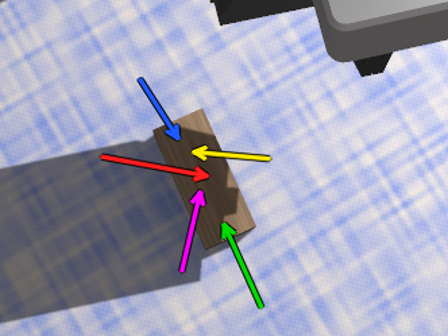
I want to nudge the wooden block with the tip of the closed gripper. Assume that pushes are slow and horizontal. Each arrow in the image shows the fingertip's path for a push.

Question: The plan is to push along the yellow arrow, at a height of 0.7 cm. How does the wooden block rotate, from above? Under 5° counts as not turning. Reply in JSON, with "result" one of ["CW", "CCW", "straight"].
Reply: {"result": "CCW"}
